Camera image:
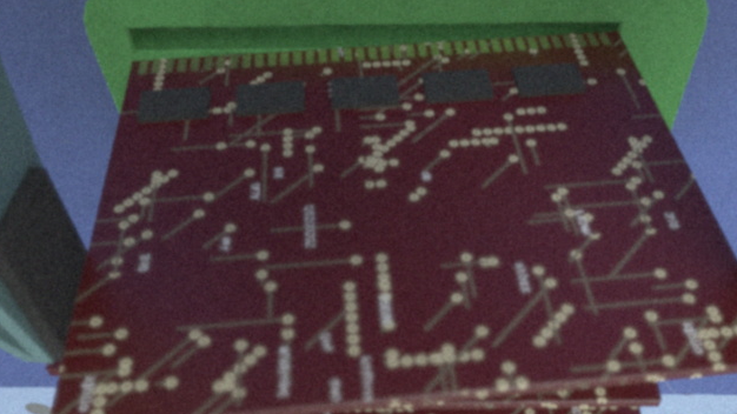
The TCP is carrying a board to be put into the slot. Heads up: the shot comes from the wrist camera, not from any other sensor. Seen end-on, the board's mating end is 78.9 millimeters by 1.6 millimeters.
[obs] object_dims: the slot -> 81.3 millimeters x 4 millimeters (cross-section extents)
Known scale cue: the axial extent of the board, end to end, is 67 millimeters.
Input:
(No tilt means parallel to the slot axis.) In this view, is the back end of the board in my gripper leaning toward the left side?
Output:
No
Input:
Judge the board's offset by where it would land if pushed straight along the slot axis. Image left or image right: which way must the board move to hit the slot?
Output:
Image left
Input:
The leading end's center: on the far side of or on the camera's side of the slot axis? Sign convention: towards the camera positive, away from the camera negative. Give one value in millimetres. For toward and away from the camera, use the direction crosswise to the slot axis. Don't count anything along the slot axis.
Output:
1
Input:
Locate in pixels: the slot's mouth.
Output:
[374, 37]
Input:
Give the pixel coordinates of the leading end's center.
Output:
[381, 49]
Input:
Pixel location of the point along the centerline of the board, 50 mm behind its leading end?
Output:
[414, 280]
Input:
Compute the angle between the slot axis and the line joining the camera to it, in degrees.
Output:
30.4°
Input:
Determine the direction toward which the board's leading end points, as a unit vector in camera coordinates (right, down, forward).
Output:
[-0.11, -0.79, 0.60]
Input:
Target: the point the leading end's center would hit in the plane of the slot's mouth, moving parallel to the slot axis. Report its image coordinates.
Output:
[381, 35]
